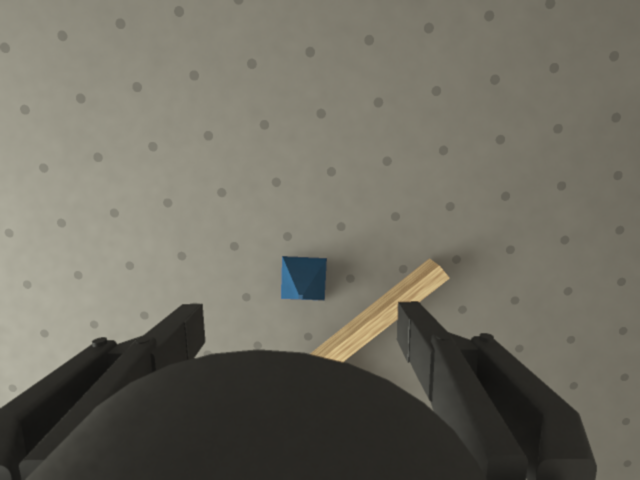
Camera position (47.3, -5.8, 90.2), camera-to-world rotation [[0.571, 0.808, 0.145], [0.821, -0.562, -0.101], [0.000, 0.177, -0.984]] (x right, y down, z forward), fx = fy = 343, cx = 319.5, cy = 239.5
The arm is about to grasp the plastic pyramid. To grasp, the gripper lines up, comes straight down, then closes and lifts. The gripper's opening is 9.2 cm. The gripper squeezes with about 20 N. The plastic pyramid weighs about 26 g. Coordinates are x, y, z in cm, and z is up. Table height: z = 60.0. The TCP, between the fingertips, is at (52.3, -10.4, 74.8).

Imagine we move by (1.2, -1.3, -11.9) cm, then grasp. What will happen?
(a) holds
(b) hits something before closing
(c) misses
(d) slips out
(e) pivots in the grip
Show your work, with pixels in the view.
Open fingertips: (249, 283) and (360, 282)
Their height above the table: 2.9 cm
Way in: clear.
The fingers overlap it by 2.0 cm from their tips.
Width at the pads: 1.8 cm
Once gripped, the pads press on it about 20° from head-on.
Weight: about 26 g
Center of mass: (302, 283), 0.2 cm horizontally from the middle of where it's gripped
The pads can hold that.
Answer: a
